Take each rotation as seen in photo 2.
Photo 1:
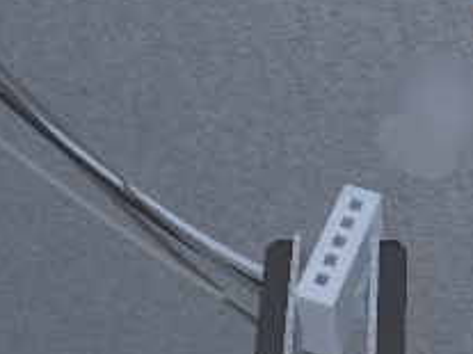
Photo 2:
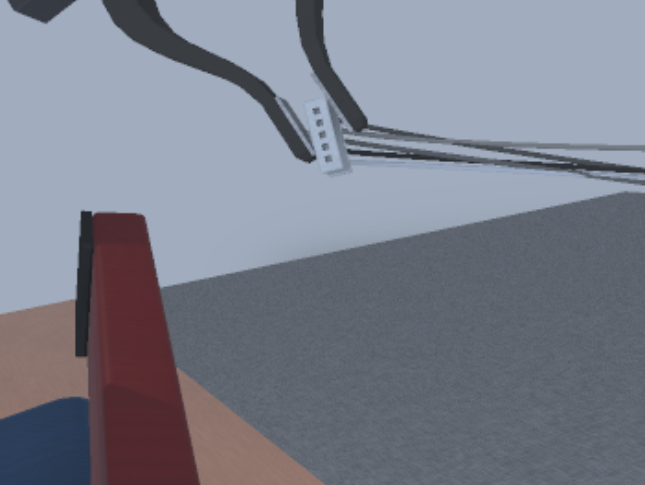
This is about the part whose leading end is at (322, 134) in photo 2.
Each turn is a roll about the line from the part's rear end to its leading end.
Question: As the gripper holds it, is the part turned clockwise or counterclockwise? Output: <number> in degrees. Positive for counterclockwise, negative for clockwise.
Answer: -19
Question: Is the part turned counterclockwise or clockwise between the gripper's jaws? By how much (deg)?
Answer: Clockwise, 19°
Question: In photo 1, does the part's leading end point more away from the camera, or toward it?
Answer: Toward
